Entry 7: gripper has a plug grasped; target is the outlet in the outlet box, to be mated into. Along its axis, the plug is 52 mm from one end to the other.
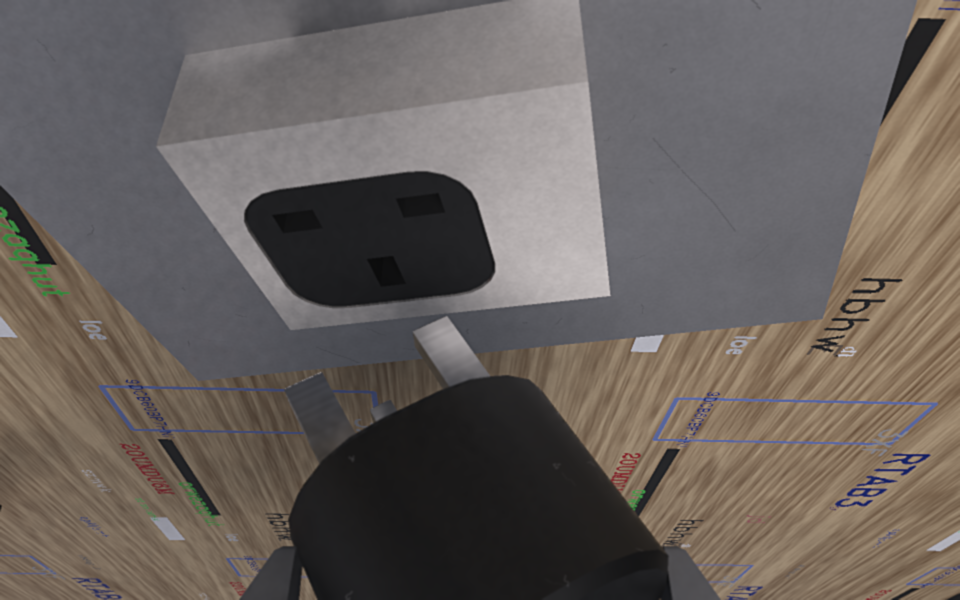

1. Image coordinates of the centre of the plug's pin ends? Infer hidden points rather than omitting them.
[376, 391]
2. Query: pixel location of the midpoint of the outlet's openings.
[374, 247]
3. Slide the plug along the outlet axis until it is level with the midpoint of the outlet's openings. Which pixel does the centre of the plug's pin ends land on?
[386, 269]
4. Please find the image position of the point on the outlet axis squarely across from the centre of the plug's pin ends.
[363, 371]
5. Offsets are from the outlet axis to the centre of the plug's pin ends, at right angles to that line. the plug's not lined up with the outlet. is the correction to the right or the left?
to the left
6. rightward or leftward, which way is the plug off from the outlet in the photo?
rightward
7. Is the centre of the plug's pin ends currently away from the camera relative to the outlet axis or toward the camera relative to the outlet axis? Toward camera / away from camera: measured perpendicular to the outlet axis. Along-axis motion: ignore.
away
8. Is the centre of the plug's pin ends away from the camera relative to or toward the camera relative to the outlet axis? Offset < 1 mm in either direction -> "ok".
away
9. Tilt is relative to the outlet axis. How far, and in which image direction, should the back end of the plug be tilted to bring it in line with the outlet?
28° to the left
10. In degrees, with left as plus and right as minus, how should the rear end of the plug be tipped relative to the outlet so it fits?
+28°
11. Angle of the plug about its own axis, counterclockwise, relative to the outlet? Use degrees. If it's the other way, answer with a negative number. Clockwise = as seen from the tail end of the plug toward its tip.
-11
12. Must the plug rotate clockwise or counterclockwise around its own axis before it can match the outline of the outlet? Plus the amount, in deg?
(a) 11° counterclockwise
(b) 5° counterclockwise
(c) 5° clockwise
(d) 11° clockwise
a
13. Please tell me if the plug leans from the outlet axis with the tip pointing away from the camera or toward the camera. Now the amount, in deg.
away, 13°
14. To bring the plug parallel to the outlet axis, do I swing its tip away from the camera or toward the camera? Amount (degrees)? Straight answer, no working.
toward, 13°
